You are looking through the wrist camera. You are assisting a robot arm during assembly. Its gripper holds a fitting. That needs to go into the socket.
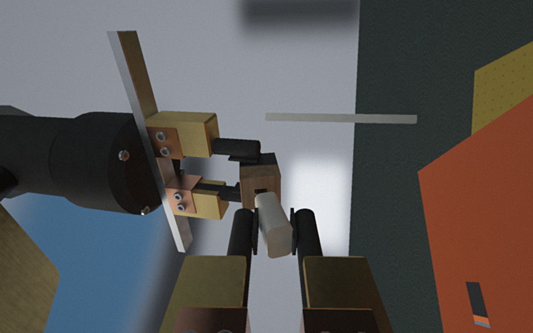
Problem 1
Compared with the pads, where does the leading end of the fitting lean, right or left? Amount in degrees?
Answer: left, 15°
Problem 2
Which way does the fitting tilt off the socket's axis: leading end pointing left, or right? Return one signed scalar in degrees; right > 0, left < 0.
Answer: -8
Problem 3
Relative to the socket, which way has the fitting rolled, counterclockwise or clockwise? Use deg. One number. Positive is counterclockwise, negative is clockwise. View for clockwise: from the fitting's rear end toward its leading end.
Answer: 0
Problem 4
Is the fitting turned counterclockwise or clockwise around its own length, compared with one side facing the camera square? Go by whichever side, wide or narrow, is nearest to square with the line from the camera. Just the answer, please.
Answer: clockwise
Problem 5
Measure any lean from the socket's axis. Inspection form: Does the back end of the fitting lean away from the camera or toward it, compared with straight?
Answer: The back end leans 3° toward the camera.
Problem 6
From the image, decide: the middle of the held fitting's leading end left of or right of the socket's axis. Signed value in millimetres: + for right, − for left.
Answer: 0.2
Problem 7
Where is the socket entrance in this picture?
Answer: [261, 194]
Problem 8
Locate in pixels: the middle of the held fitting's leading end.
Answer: [261, 195]
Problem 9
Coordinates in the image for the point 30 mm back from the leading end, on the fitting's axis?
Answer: [279, 241]
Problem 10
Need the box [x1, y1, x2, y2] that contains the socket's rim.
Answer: [254, 188, 267, 199]
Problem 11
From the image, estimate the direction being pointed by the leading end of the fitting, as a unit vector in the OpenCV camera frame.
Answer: [-0.23, -0.44, 0.87]
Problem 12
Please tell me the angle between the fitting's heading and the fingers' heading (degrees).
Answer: 17°
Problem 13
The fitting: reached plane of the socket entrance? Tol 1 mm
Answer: yes
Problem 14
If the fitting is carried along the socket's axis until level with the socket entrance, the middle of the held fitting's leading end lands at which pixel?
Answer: [261, 194]
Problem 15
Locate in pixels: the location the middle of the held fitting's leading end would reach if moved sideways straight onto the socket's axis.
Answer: [261, 194]
